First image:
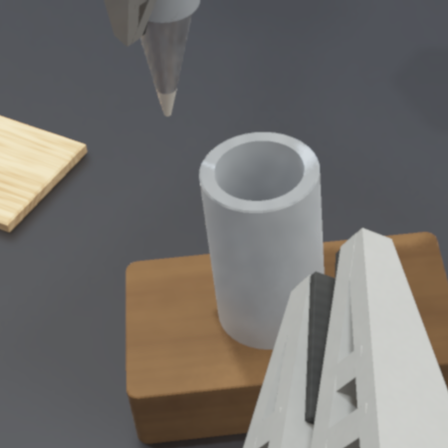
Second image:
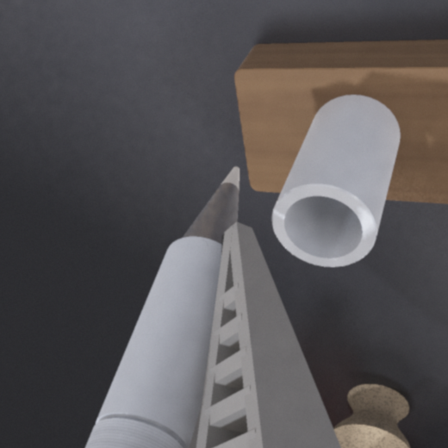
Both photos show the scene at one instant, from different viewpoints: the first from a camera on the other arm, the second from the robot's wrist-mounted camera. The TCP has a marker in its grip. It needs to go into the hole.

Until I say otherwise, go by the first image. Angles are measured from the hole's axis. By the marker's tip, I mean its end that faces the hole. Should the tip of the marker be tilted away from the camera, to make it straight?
No
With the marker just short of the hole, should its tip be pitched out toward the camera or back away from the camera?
Out toward the camera
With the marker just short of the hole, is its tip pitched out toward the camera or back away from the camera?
Back away from the camera
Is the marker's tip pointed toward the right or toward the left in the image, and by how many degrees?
Toward the left, 5°
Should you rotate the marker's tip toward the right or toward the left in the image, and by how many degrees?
Toward the right, 5°
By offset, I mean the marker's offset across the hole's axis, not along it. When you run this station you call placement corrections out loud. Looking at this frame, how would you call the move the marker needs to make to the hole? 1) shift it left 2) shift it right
2
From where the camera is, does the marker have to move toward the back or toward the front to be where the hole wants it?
front
